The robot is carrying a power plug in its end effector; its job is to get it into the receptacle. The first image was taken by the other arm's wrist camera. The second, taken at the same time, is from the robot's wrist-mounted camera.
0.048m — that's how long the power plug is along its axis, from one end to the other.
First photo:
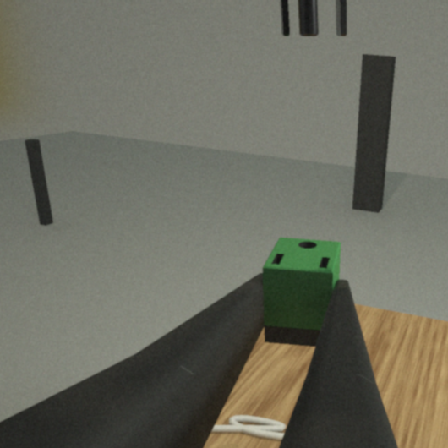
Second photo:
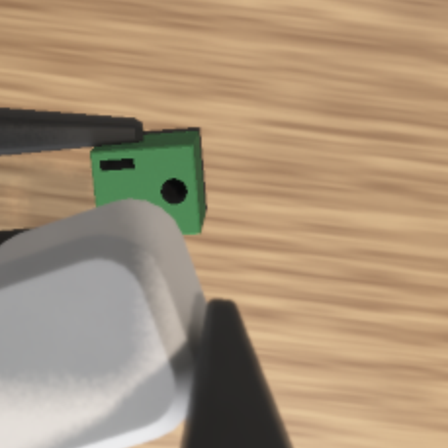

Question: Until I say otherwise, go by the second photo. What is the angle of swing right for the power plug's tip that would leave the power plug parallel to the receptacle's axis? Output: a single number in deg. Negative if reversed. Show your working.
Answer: Tip at [117, 272]
30 mm back along its center line: [86, 321]
If it were straight, that would be at [87, 335]
The difference has a component of 0.9 px left
At about 7.64 px/mm, that's 0.9 / 7.64 = 0.1 mm
Its tail end leans asin(0.1 / 30) = 0° that way
So: 0

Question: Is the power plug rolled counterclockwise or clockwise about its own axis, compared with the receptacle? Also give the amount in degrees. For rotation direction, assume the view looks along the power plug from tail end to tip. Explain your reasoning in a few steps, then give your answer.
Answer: Across its tip, its midline runs from [102, 229] to [133, 314]
Matched to the receptacle, that would run from [113, 227] to [122, 316]
So it's rolled about 15° counterclockwise
So: counterclockwise, 15 degrees

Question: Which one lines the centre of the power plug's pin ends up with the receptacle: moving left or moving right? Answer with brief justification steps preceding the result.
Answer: Tip at [117, 272], receptacle at [145, 193]
Gap along the axis ≈ 55.6 mm
Pushed straight in, it lands at [154, 197]
Its miss has a component of 8.7 px right
Scale that way ≈ 4.91 px/mm
Offset = 8.7 / 4.91 = 1.8 mm
So: left

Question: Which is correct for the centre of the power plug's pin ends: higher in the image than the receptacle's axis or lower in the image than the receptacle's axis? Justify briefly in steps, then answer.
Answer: Tip at [117, 272], receptacle at [145, 193]
Gap along the axis ≈ 55.6 mm
Pushed straight in, it lands at [154, 197]
Its miss has a component of 3.9 px down in the image
Scale that way ≈ 4.82 px/mm
Offset = 3.9 / 4.82 = 0.8 mm
So: lower

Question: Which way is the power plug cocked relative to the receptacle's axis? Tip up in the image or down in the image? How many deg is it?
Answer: down, 3 degrees

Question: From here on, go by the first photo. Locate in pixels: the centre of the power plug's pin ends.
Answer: [311, 36]

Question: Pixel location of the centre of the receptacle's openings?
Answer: [304, 252]

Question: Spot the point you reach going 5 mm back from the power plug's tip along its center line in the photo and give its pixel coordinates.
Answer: [310, 12]

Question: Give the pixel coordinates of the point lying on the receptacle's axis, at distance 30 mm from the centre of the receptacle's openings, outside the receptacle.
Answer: [305, 145]

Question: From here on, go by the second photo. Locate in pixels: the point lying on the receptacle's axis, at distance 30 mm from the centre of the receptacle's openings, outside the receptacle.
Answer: [127, 228]

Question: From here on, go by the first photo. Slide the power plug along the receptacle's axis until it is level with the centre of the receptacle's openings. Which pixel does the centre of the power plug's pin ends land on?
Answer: [308, 250]
